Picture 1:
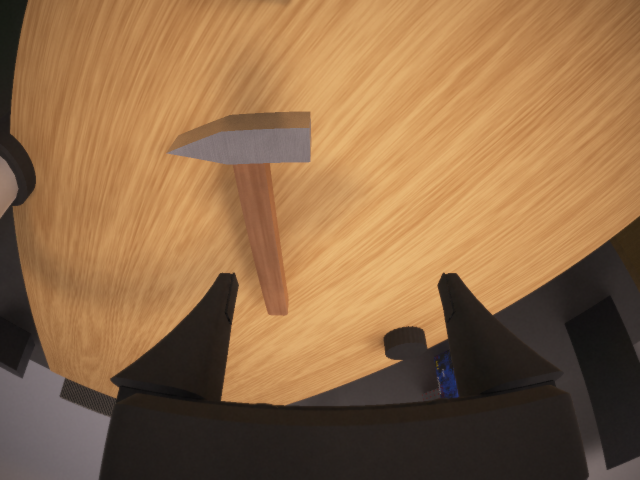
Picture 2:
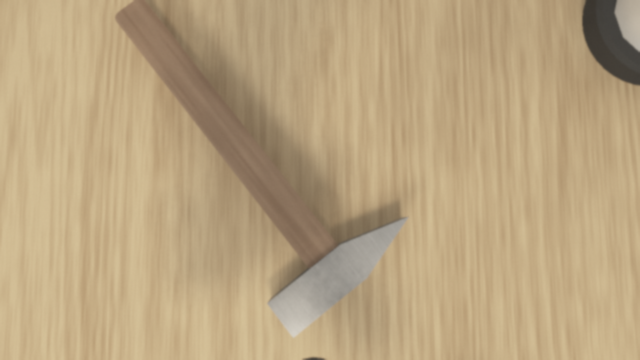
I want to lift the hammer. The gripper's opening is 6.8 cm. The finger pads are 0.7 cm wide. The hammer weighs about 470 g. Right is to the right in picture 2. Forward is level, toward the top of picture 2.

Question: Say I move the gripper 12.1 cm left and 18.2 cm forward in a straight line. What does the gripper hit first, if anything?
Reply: Nothing
